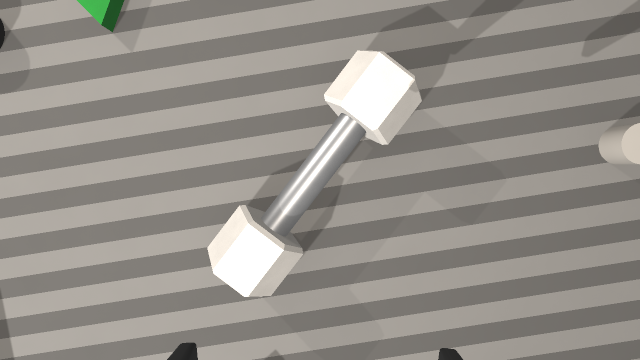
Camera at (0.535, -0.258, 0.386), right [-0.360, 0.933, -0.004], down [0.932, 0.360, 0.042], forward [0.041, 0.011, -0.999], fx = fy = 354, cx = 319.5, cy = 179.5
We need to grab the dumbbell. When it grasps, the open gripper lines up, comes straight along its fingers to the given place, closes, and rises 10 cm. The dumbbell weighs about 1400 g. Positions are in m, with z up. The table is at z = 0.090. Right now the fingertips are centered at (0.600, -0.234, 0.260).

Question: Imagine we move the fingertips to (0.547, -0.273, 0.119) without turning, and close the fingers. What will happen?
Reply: It slips out of the fingers as they lift.
